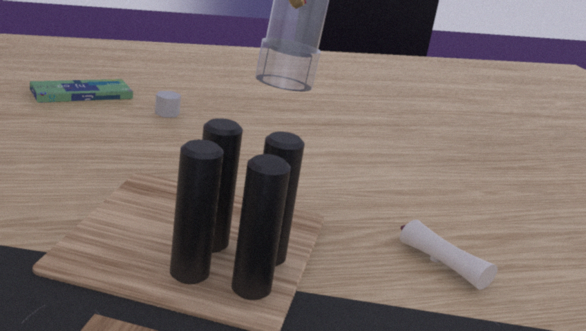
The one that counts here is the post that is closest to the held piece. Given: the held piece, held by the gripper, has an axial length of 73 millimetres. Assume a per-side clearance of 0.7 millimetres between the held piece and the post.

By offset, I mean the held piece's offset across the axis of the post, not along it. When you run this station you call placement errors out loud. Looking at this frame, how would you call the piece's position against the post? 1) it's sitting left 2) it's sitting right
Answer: 1
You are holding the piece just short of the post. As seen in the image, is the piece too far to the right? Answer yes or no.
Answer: No
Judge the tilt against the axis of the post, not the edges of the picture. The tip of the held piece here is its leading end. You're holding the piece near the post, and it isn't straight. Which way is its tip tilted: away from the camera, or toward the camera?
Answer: toward
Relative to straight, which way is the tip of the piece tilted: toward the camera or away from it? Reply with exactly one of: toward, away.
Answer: toward
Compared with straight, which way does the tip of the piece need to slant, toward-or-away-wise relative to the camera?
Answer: Away from the camera
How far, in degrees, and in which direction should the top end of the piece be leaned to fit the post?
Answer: 4° to the left
